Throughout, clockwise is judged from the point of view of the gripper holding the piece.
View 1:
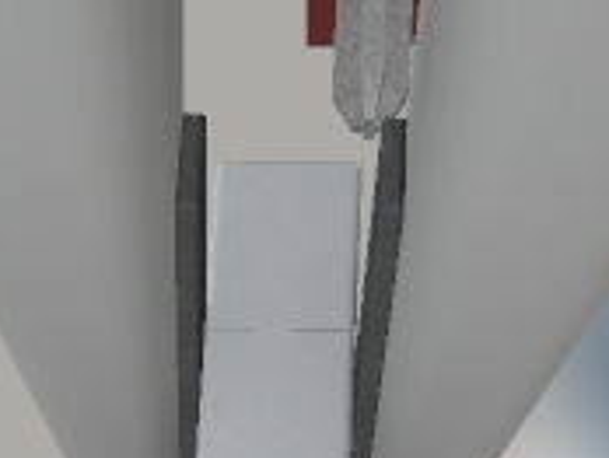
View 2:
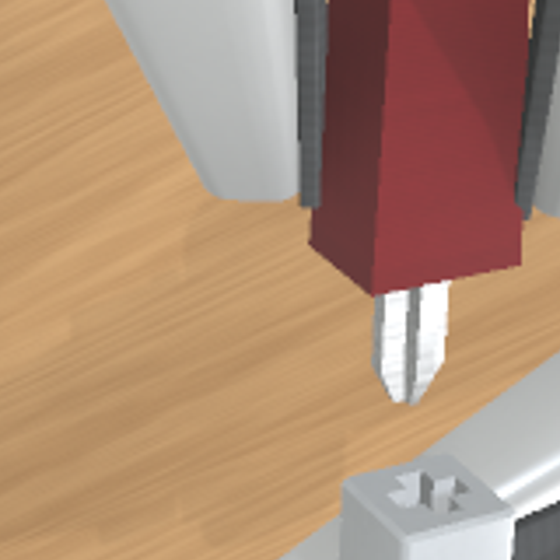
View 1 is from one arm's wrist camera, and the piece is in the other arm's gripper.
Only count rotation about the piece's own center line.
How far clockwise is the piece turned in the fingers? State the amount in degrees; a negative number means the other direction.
-31
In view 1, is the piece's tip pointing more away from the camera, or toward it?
Toward
